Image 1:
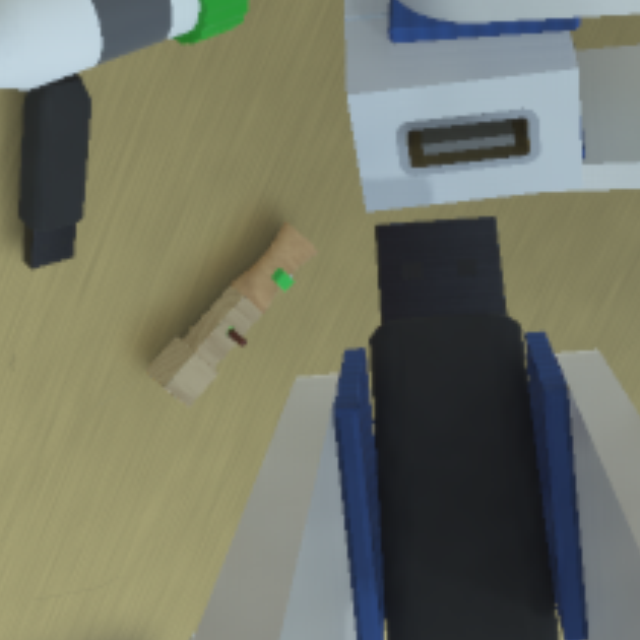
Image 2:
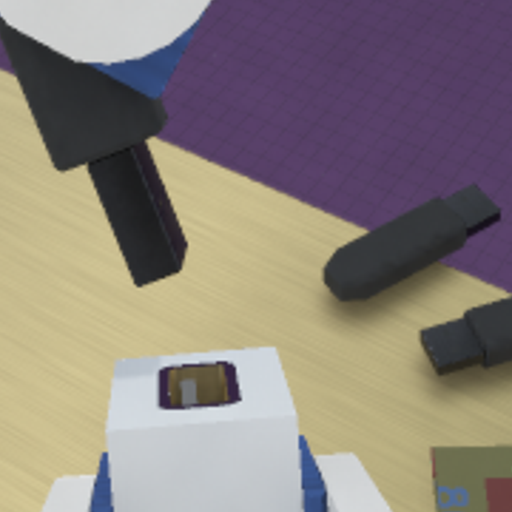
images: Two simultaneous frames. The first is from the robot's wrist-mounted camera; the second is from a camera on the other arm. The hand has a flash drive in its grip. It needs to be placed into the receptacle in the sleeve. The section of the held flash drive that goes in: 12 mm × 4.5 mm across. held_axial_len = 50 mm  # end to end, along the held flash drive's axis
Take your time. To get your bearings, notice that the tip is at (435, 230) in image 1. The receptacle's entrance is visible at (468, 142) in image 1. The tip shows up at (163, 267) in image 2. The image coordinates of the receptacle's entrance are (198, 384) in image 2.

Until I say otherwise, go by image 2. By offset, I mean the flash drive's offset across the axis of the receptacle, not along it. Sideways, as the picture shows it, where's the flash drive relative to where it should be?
Too far left
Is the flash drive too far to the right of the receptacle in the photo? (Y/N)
N
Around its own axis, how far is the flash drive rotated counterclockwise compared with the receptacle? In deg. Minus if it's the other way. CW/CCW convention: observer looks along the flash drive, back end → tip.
-4
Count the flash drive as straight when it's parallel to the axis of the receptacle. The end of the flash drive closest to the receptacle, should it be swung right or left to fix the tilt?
It should be swung left.
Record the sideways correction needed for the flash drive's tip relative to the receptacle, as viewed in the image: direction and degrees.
Left, 17°
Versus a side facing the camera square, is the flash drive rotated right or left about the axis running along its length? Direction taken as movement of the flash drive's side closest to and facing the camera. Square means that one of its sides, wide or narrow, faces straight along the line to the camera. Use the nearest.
left
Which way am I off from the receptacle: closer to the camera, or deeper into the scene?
Deeper into the scene.
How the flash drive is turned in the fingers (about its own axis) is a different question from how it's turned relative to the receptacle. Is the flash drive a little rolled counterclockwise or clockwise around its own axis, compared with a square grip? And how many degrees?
2 degrees clockwise
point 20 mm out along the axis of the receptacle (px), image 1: (485, 277)
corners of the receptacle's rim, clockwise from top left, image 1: (405, 130), (527, 116), (530, 155), (410, 168)
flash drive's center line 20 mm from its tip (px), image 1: (452, 416)
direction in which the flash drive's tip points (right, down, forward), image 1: [-0.07, -0.84, 0.54]
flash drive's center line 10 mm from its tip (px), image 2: (123, 167)
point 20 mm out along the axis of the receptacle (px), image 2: (179, 167)
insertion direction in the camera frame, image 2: [0.08, 0.98, 0.20]
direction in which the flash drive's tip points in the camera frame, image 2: [0.37, 0.91, 0.18]
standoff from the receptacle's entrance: 10.3 mm
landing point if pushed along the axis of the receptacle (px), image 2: (173, 374)
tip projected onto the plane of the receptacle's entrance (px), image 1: (429, 164)
